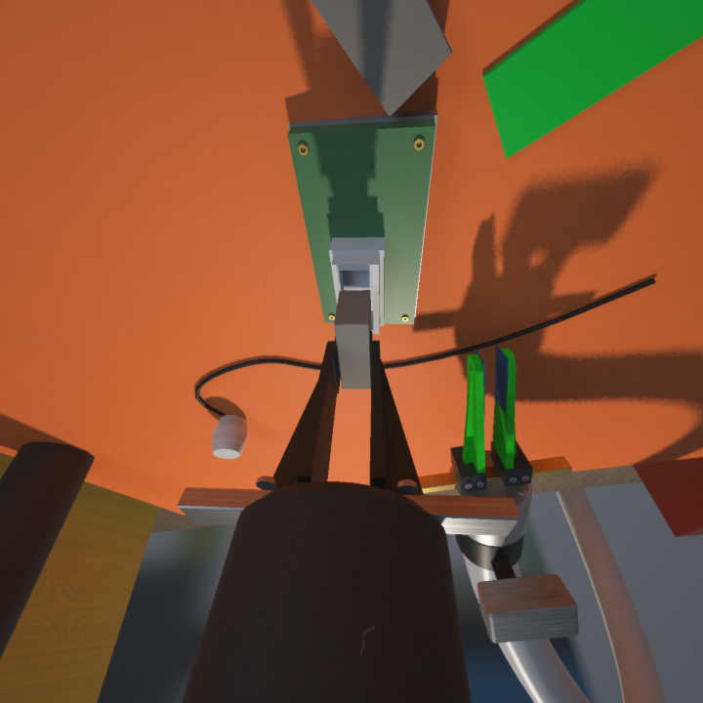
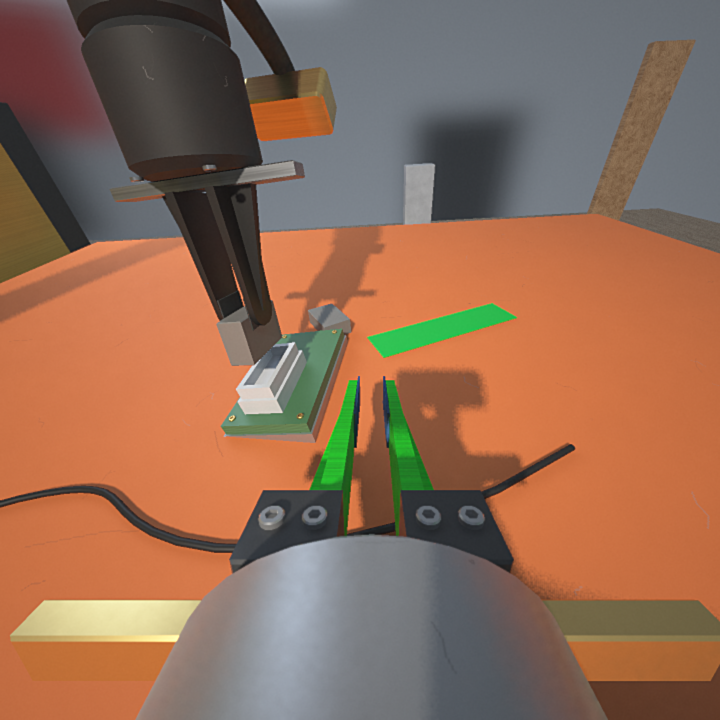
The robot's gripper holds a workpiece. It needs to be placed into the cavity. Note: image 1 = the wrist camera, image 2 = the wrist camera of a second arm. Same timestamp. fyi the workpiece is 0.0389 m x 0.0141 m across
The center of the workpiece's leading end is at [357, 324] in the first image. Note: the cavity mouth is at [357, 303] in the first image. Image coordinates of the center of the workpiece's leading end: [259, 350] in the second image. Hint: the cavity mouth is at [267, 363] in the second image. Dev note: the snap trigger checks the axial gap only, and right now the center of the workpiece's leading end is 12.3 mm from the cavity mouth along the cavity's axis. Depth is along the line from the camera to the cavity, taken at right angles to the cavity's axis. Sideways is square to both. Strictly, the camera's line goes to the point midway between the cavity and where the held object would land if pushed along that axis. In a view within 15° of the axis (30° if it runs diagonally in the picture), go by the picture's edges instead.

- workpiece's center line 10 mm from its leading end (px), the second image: [254, 335]
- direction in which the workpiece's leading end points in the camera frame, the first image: [0.06, -0.67, 0.74]
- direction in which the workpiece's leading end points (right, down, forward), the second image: [0.11, 0.88, 0.46]
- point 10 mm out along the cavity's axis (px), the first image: [355, 316]
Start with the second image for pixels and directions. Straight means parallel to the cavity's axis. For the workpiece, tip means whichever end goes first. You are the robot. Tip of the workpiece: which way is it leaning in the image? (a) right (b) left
b
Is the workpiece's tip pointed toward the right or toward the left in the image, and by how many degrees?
Toward the left, 8°
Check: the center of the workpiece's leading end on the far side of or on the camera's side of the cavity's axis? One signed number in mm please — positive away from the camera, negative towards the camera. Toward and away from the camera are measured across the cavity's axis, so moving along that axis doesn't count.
-2.6
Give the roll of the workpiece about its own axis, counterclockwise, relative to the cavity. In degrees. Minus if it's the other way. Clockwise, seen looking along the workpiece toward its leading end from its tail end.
0
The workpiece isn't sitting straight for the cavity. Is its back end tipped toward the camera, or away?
Away
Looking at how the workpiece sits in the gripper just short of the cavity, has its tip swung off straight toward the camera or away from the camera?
Its tip has swung 6° toward the camera.
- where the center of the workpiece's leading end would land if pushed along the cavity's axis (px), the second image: [267, 366]
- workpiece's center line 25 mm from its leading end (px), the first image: [354, 358]
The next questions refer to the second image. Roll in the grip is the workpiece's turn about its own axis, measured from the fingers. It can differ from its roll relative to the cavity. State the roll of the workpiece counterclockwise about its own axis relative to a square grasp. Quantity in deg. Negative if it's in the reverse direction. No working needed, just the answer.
0
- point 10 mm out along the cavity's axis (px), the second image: [261, 351]
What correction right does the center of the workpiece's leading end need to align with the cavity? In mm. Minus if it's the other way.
1.1
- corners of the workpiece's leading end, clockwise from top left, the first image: [340, 291], [369, 290], [371, 352], [346, 352]
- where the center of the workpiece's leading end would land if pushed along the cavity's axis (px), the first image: [359, 307]
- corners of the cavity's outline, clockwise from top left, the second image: [269, 347], [289, 345], [266, 383], [242, 385]
